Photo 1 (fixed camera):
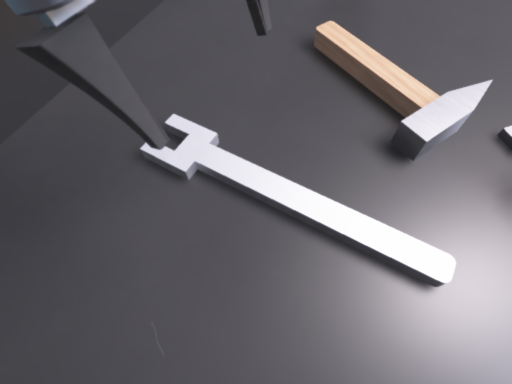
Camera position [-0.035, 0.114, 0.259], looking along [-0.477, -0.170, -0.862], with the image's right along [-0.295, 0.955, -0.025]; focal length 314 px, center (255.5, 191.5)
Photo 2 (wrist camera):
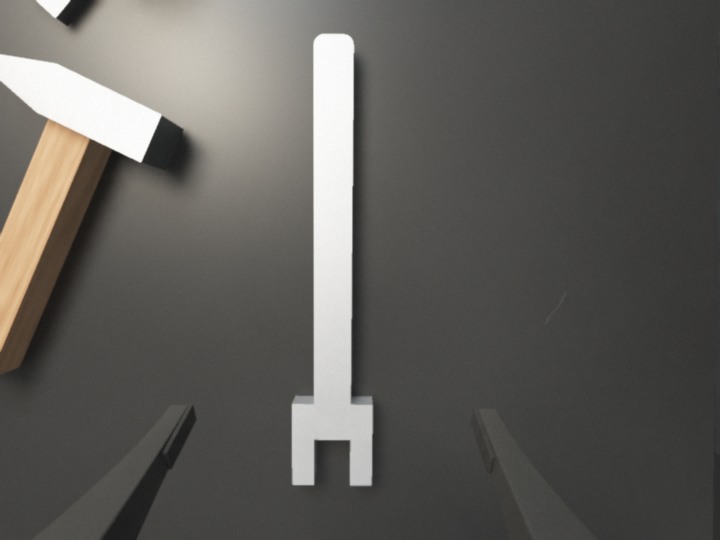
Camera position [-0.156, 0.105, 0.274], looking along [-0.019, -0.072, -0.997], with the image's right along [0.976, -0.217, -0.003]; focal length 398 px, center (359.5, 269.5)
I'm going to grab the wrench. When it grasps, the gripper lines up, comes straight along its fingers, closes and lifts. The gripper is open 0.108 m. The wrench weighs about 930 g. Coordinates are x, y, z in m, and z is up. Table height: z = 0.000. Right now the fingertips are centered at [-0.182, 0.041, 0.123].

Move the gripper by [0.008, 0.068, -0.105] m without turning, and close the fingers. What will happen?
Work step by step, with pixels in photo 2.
Open fingertips: [249, 238] and [417, 240]
Their height above the table: 0.017 m
Way in: clear.
Between the pads: nothing. They close 0.002 m short of it.
Answer: The fingers miss it, and close on air.
